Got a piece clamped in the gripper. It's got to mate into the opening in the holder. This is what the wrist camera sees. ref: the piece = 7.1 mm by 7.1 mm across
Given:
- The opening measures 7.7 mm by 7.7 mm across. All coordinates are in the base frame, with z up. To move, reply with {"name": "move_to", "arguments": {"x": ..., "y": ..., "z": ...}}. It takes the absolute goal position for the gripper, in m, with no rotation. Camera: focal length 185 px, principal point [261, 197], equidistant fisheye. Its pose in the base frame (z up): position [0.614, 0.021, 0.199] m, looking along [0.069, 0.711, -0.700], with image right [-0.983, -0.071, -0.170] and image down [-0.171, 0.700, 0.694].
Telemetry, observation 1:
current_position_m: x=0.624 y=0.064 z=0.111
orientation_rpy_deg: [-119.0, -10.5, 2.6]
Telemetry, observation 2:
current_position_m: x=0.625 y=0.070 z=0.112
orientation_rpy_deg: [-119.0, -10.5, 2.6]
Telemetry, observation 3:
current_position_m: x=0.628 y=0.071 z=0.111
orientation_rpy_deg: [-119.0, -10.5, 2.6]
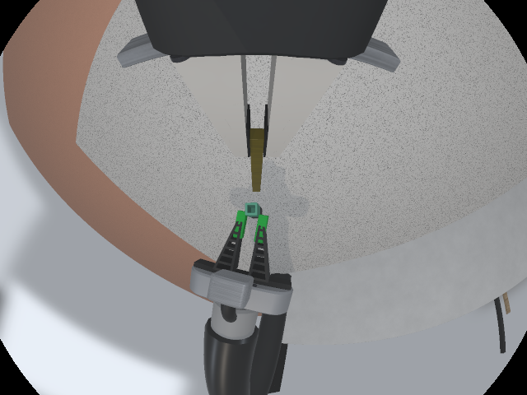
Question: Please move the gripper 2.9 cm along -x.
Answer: {"name": "move_to", "arguments": {"x": 0.599, "y": 0.071, "z": 0.111}}

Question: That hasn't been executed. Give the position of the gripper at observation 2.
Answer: x=0.625 y=0.070 z=0.112

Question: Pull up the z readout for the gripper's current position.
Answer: 0.111

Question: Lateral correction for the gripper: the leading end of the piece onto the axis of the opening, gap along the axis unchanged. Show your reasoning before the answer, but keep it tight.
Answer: Now at x=0.628 y=0.071 z=0.111
Move by x=0.004 y=0.010 z=0.014
x: 0.628 + 0.004 = 0.632
y: 0.071 + 0.010 = 0.081
z: 0.111 + 0.014 = 0.125
=> {"name": "move_to", "arguments": {"x": 0.632, "y": 0.081, "z": 0.125}}
